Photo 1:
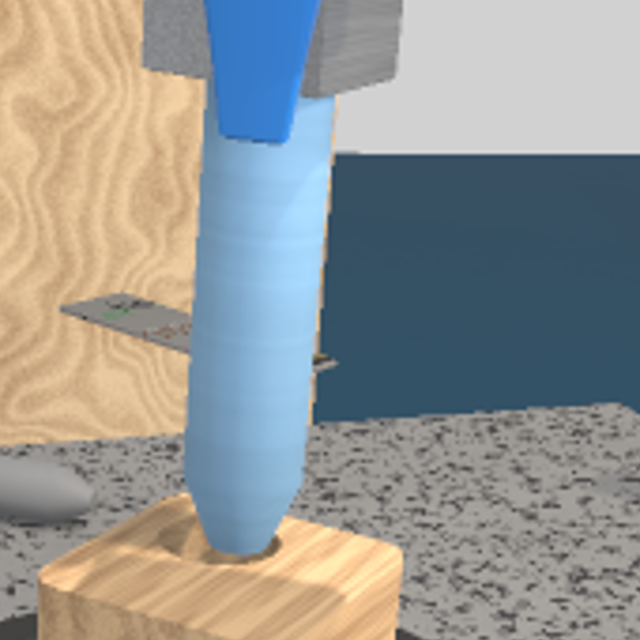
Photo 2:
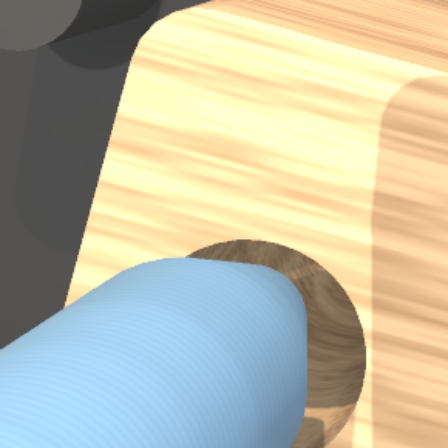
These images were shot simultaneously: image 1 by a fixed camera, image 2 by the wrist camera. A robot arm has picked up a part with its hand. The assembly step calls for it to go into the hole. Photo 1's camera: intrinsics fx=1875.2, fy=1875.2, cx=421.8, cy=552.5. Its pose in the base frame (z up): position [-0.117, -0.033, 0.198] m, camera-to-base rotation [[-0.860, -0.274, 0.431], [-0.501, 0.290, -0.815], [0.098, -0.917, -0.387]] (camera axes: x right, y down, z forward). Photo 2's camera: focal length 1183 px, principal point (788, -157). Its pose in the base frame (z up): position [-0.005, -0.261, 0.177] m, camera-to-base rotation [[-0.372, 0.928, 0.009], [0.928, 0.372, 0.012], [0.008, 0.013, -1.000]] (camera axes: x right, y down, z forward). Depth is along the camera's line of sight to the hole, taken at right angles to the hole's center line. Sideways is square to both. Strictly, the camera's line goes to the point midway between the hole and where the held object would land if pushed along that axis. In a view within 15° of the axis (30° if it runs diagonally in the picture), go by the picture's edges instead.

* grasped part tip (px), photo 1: (238, 542)
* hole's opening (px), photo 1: (219, 540)
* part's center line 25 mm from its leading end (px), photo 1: (247, 410)
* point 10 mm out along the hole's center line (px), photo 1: (222, 488)
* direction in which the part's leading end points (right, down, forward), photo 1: [-0.10, 0.92, 0.38]
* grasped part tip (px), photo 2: (249, 321)
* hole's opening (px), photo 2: (247, 357)
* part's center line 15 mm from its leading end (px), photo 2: (165, 397)
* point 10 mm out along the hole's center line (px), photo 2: (194, 410)
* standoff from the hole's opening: 0 mm
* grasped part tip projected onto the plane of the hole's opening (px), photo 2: (250, 320)
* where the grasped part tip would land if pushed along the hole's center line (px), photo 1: (238, 543)

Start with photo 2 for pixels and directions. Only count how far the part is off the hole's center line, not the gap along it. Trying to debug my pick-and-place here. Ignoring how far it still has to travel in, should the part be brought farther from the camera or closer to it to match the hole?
Farther

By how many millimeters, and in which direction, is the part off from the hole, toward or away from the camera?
3 mm toward the camera

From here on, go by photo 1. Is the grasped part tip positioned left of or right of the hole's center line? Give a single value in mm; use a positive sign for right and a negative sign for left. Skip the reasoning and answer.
3

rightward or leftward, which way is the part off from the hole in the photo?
rightward
